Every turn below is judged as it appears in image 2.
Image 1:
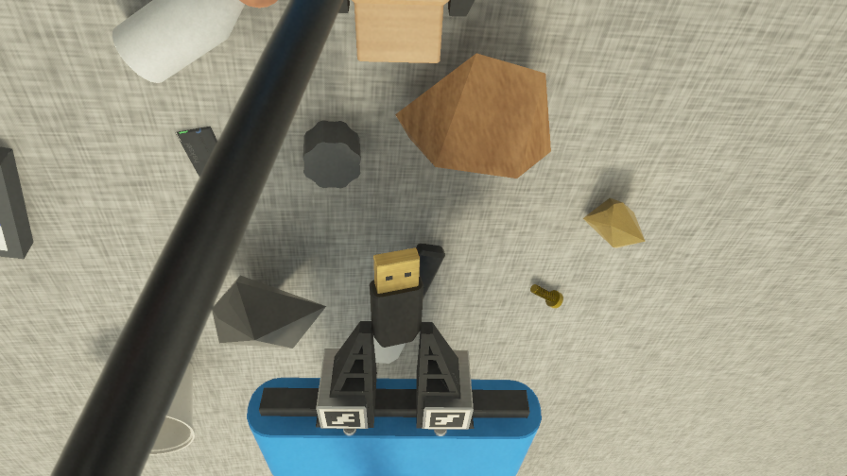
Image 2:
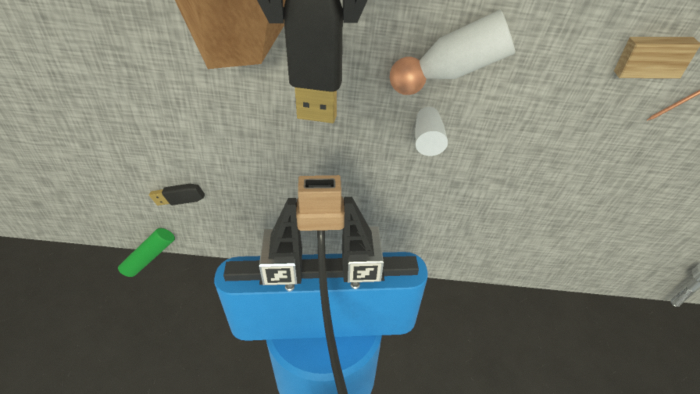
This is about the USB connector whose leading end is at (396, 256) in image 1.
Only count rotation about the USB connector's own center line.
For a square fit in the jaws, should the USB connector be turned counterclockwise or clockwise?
counterclockwise
